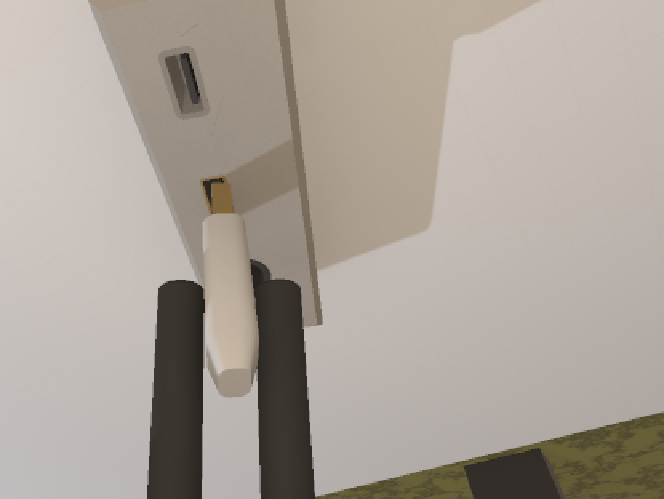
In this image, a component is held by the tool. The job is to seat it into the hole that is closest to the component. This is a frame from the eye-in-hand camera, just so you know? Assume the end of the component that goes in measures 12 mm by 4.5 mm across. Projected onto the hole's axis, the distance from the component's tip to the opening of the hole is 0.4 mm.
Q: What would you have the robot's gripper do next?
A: Tilt the component's tail end 3° left, pivoting on its tip. Roll it 11° counterclockwise, as seen from its tail end. Shift the component 1 mm left and 1 mm to the near side. Then push it straight in.
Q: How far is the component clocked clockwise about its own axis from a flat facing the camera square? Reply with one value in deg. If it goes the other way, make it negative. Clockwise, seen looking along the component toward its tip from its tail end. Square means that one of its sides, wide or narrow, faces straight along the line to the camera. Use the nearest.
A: +2
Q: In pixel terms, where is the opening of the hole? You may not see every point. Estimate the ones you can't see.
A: (218, 199)
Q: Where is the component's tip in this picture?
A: (221, 203)
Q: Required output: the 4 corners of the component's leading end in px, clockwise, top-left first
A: (211, 182), (230, 182), (231, 221), (212, 222)
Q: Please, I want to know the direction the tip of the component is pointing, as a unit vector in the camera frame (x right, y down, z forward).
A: [-0.07, -0.72, 0.70]
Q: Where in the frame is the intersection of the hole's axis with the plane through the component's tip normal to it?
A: (218, 200)
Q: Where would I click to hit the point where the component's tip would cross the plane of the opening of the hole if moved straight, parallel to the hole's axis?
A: (221, 201)
